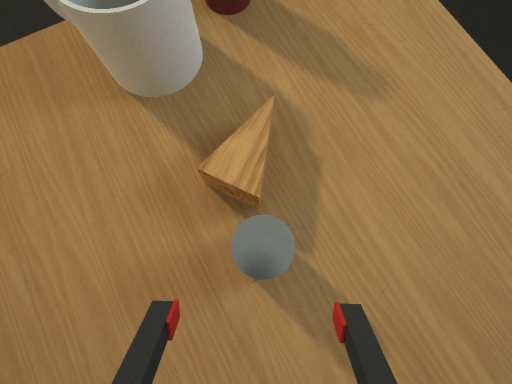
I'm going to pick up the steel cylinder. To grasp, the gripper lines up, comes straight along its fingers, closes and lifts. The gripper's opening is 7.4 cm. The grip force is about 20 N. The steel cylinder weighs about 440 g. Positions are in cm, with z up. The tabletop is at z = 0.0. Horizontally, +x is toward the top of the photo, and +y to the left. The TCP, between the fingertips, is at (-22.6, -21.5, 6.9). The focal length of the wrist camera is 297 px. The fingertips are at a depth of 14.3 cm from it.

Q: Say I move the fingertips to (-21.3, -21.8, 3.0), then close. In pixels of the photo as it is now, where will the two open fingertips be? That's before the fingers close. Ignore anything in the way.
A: (202, 278) and (321, 280)

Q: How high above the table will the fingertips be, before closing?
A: 3.0 cm

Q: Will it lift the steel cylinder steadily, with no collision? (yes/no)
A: no

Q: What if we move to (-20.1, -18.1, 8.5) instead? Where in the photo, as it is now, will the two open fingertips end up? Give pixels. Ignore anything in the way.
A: (100, 254) and (263, 256)

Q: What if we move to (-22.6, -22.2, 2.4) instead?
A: (209, 299) and (327, 301)
